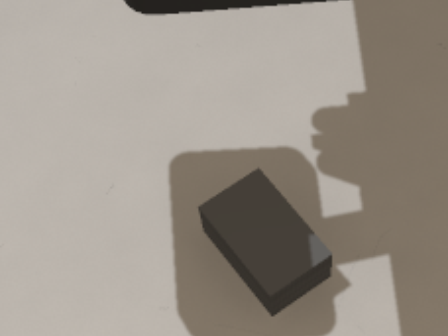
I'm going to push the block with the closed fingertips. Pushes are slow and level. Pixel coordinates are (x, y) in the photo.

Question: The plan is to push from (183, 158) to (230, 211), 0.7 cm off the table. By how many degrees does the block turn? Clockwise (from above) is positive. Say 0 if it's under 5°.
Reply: 0
